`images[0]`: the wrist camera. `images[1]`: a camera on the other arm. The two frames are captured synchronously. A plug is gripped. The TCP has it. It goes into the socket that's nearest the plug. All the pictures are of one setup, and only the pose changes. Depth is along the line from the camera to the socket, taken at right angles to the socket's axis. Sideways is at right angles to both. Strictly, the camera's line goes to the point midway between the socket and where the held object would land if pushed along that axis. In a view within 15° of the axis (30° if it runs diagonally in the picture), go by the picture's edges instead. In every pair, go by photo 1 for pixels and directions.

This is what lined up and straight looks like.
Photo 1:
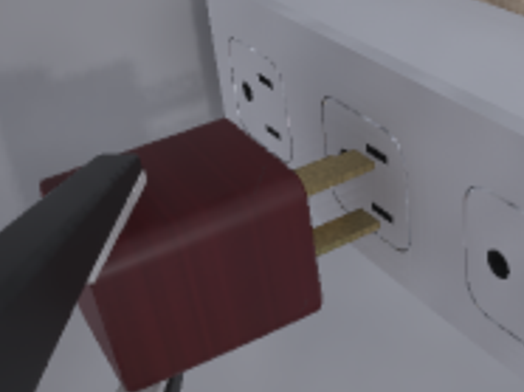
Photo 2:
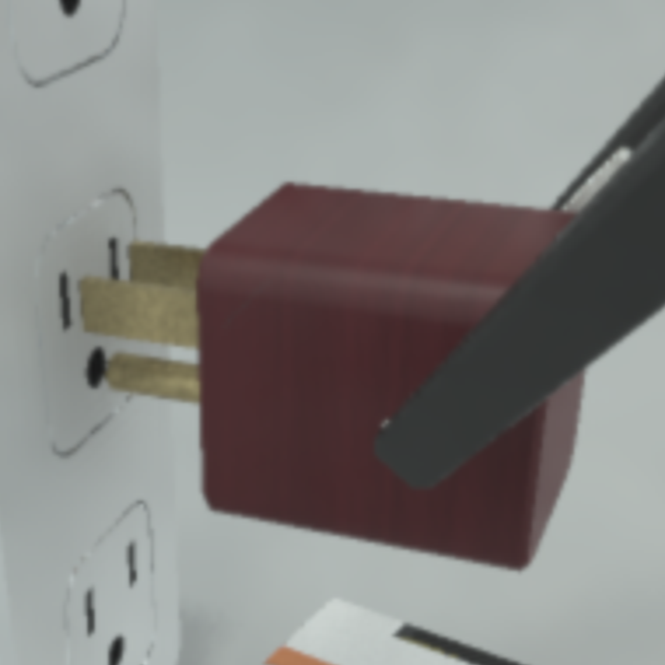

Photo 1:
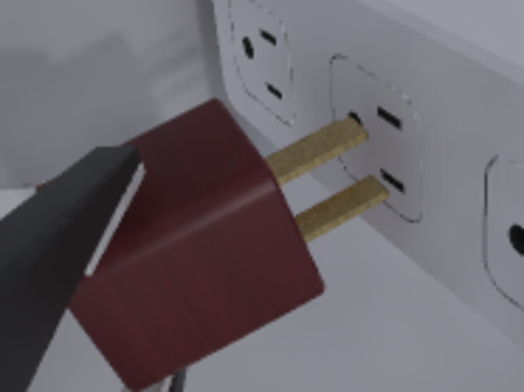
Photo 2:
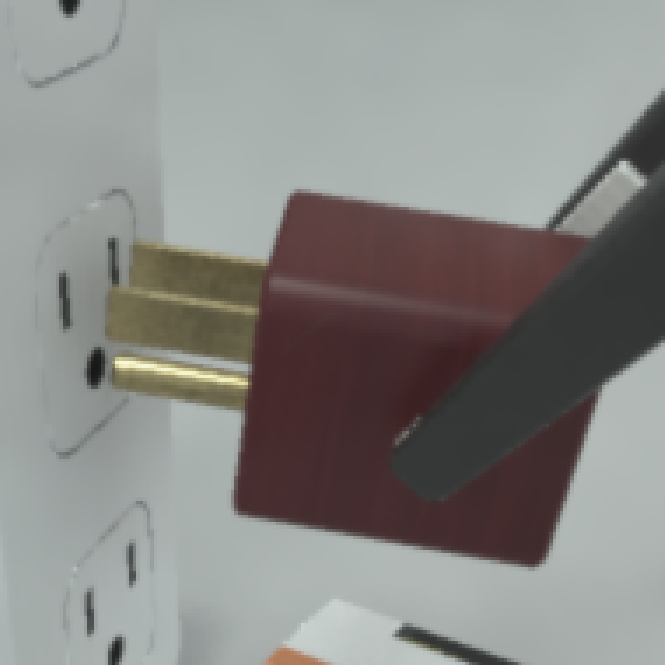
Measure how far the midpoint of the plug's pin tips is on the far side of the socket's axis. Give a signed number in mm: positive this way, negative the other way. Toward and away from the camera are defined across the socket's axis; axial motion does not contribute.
0.0
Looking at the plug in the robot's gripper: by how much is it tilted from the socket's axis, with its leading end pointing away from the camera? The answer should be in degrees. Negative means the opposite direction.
-14
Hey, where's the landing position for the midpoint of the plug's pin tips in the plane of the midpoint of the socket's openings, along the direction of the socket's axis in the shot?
(373, 137)
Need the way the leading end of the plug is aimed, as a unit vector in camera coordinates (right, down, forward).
[0.85, -0.43, 0.29]

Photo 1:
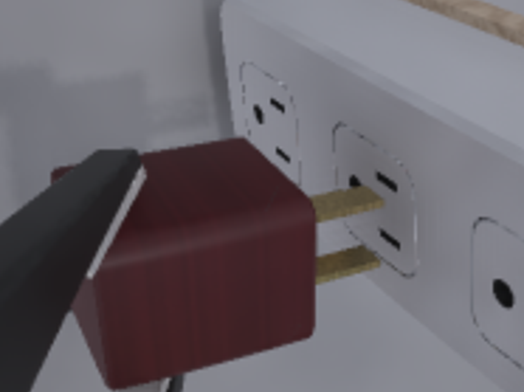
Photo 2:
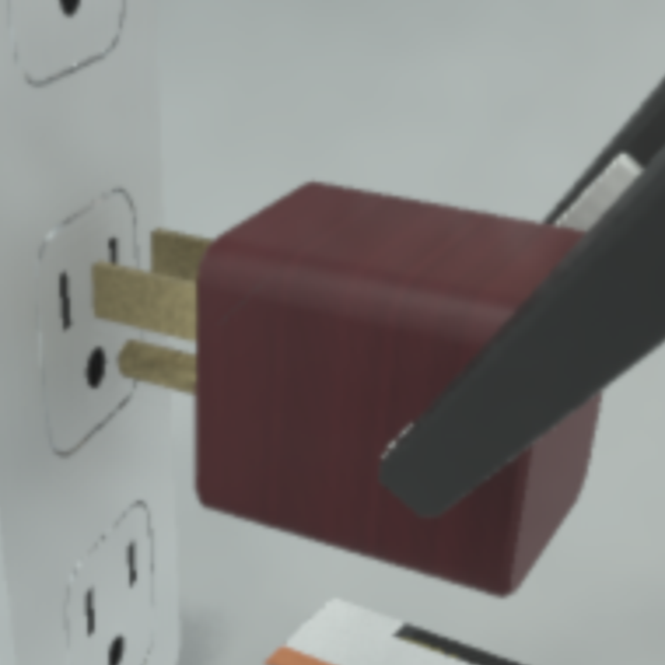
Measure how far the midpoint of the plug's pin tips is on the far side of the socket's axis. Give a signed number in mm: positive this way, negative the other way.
-0.9
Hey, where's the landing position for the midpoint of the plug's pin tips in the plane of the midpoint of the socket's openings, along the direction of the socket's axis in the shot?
(378, 207)
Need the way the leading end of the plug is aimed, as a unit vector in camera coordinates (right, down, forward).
[0.85, -0.11, 0.52]
